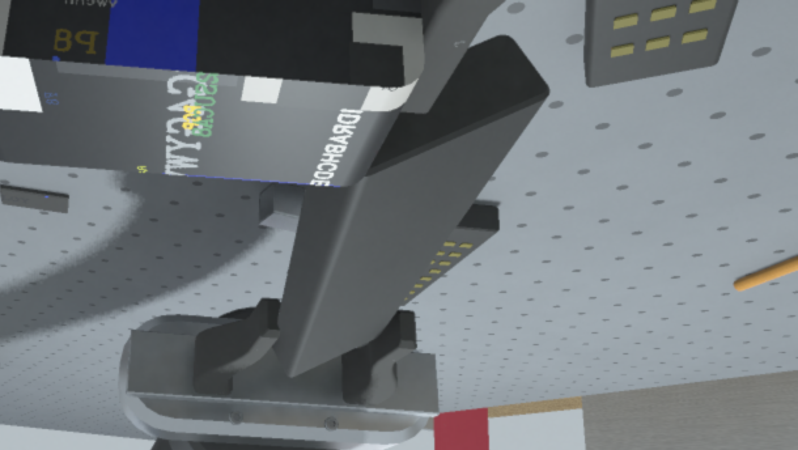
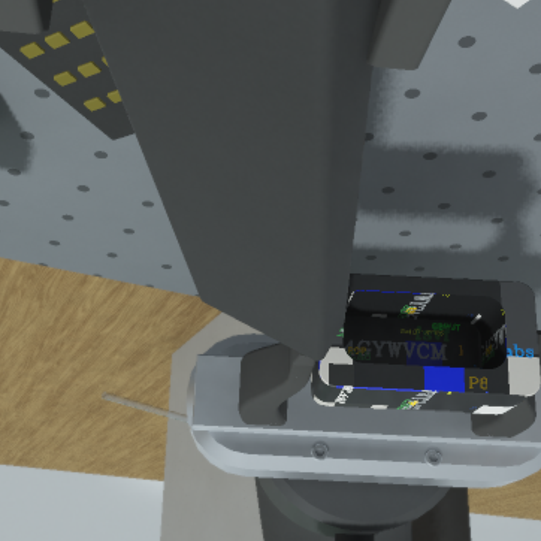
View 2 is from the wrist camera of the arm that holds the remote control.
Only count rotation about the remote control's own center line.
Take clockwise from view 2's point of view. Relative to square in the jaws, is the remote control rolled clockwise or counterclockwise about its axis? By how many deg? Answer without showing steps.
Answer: 27° clockwise
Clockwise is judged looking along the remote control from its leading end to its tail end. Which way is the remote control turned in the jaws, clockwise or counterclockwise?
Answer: counterclockwise
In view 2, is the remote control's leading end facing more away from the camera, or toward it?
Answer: away
